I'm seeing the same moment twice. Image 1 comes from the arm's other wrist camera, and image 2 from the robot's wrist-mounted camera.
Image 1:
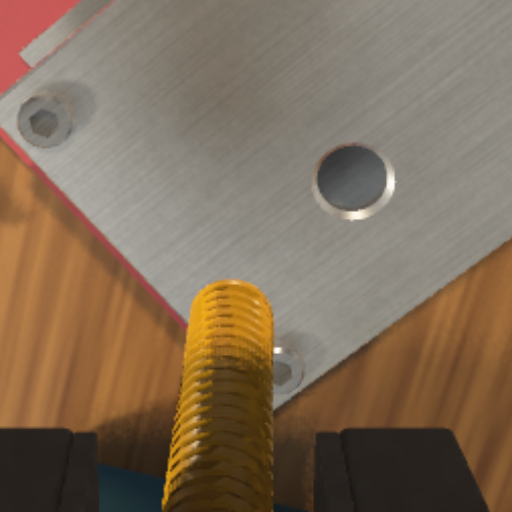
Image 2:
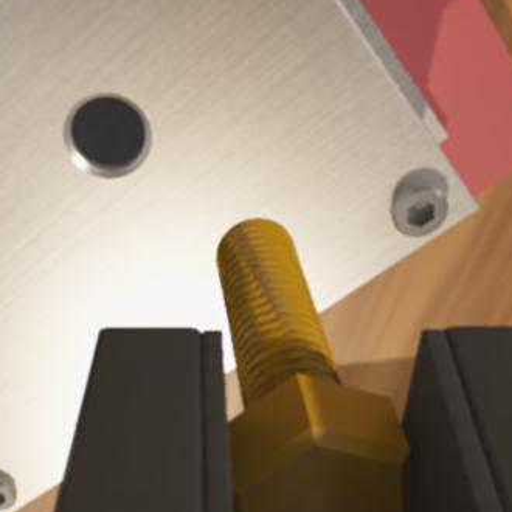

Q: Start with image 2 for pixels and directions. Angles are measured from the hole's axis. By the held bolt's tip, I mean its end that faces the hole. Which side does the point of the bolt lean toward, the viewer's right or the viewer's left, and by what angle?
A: The viewer's left, 5°
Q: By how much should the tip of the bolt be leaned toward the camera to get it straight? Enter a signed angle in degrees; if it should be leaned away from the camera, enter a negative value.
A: 2°
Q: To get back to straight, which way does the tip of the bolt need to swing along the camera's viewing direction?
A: Toward the camera
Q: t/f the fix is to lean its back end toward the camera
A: false
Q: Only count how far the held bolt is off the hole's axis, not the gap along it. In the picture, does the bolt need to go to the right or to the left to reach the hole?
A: It needs to go to the left.
